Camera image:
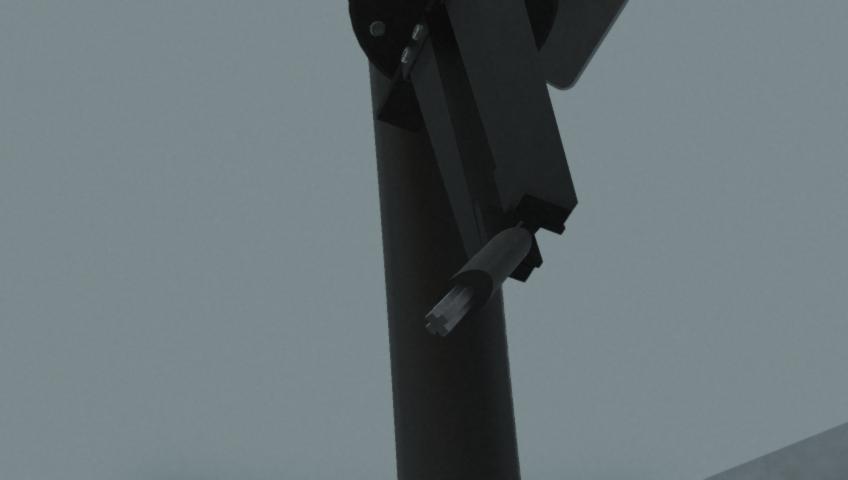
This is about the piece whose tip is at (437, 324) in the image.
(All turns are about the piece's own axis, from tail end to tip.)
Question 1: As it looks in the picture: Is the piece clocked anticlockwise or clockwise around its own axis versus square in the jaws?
Clockwise
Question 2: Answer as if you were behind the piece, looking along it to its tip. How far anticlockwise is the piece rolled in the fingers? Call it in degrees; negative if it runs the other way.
17
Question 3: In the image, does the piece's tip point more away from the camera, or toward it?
Toward
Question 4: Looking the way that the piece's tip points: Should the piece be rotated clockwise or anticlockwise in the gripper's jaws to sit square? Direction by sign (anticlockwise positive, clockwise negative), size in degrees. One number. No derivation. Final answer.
-17
